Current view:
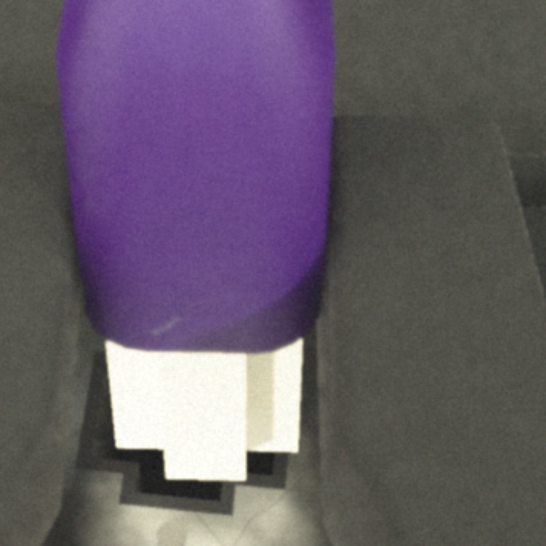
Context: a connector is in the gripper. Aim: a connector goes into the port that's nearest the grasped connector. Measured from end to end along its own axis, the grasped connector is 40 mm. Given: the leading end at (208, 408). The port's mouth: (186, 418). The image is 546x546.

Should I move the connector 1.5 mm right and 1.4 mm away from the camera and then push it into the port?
Not yet. That move goes the wrong way. Tilt the connector's rear end 6.1° toward the camera, pivoting on its leading end. Twist it 4.3° clockwise, as seen from its rear end. Move the connector 1.5 mm left and 1.4 mm away from the camera. Then guide it straight in.
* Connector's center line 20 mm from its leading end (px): (202, 202)
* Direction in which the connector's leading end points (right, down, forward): [0.05, 0.73, 0.68]
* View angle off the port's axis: 28.8°
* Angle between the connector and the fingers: 95.5°
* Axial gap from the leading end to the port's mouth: 3.8 mm
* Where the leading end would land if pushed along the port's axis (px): (208, 436)
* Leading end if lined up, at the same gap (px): (185, 389)
